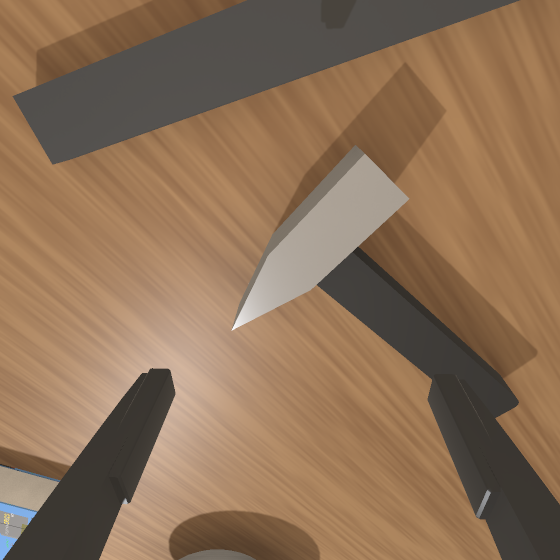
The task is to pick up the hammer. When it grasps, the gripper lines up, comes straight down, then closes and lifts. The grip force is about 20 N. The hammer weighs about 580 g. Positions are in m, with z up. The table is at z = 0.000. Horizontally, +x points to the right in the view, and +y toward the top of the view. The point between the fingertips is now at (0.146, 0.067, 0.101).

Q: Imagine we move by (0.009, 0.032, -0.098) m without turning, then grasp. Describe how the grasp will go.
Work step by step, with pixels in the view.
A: Open fingertips: (243, 196) and (397, 195)
Their height above the table: 0.003 m
Way in: clear.
The fingers overlap it by 0.025 m from their tips.
Width at the pads: 0.037 m
Once gripped, the pads press on it about 20° from head-on.
Weight: about 580 g
Center of mass: (324, 246), 0.026 m horizontally from the middle of where it's gripped
That's more twist than the pads can resist.
Answer: It swings in the fingers, since they grip too far from its center of mass.
